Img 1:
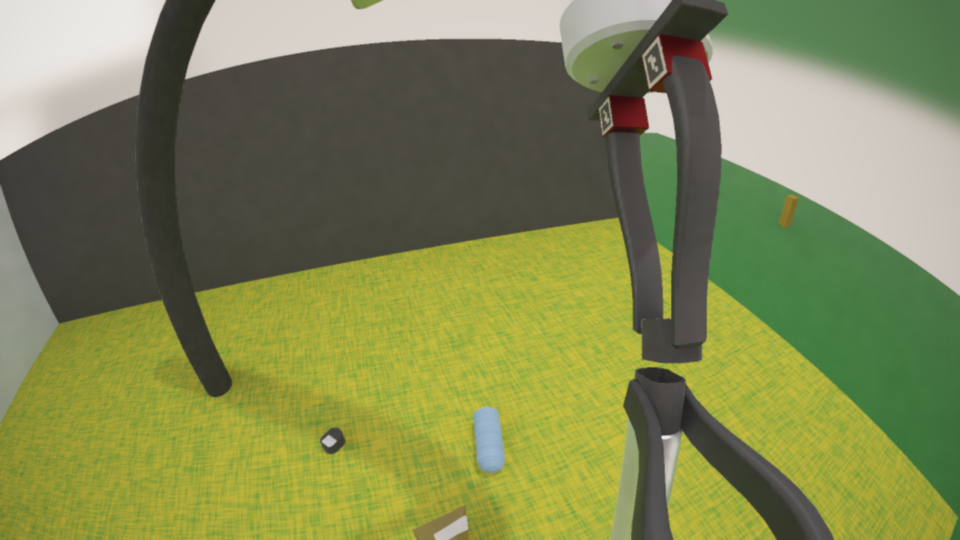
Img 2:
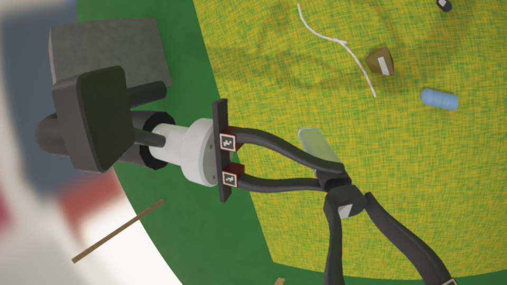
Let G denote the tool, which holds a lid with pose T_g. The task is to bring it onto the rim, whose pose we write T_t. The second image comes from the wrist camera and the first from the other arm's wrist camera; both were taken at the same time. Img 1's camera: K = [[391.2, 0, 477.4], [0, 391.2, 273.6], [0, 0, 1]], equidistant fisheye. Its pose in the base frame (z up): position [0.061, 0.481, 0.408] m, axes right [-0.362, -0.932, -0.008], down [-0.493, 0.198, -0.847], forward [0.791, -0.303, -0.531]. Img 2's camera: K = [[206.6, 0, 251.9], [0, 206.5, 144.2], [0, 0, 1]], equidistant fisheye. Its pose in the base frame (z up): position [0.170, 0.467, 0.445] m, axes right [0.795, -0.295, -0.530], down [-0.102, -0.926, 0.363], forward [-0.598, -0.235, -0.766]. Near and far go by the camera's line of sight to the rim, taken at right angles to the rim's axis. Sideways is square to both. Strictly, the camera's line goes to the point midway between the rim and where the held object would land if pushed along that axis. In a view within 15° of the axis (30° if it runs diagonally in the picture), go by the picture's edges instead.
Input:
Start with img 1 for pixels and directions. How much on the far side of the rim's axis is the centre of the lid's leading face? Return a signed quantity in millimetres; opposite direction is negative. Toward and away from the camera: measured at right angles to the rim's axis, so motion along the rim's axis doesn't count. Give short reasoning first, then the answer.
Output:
Img 1: leading end at [670, 359], rim at [659, 375]
Img 2: leading end at [341, 194], rim at [337, 185]
Let g be the gap along the axis, d the offset away from img 1's camera, and s the offset to the right in img 1
s ≈ 4.2 mm
In img 1 it looks 6.7 mm out along the axis: 0.97 g + 0.26 d = 6.7
In img 2 it looks 9.2 mm out along the axis: 0.69 g + 0.65 d + 0.33 s = 9.2
Solving: g = 5.2 mm, d = 6.6 mm
=> 6.6
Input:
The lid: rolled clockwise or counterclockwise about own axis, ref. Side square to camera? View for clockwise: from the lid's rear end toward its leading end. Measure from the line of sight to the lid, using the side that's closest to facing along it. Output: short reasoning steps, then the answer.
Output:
Across its leading end, its midline runs from [649, 361] to [690, 357]
Square to the camera, that would run from [647, 360] to [694, 358]
So it's rolled about 29° counterclockwise
=> Counterclockwise
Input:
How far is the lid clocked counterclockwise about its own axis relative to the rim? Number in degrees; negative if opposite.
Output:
1
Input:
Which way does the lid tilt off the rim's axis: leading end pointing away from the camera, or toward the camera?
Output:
Toward
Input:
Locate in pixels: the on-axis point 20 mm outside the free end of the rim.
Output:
[662, 326]
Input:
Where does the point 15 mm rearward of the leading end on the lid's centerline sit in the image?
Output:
[670, 323]
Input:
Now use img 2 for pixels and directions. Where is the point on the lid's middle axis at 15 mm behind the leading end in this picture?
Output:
[349, 206]
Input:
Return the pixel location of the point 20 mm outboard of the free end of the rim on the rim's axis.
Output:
[345, 200]
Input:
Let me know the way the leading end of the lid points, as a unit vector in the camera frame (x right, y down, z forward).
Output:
[-0.12, -0.44, 0.89]
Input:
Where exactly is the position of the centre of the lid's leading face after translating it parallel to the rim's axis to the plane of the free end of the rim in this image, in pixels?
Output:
[339, 191]
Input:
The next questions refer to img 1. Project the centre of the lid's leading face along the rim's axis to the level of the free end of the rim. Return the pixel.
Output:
[669, 371]
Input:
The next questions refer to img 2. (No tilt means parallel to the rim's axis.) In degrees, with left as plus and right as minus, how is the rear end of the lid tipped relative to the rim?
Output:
-6°
